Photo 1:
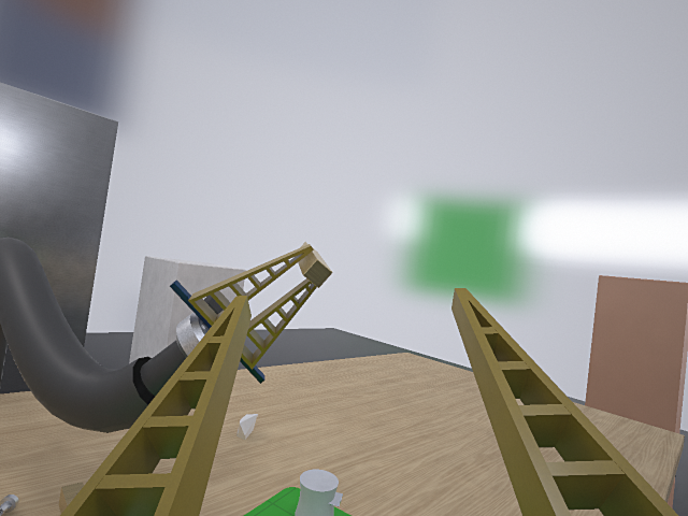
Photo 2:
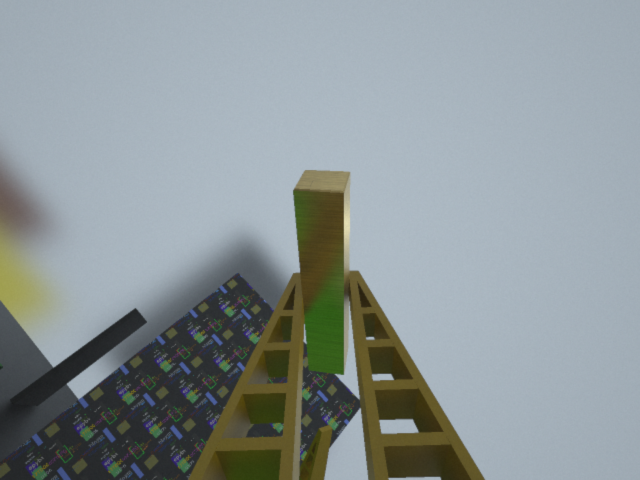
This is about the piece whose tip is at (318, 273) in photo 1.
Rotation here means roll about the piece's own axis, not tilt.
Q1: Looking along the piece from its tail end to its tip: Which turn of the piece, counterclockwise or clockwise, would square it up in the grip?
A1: counterclockwise
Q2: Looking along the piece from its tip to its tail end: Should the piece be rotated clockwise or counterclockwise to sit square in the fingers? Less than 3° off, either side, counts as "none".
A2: clockwise
